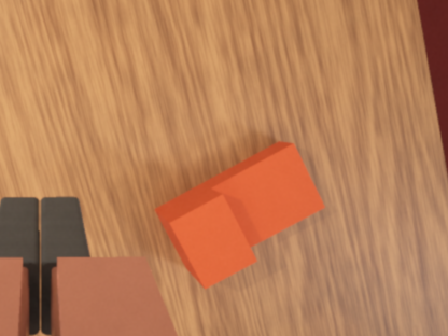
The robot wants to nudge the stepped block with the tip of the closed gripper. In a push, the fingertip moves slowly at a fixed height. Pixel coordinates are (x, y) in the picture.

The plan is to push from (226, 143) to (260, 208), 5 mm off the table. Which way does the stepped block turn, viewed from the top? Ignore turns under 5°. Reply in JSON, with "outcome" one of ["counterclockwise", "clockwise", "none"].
{"outcome": "clockwise"}
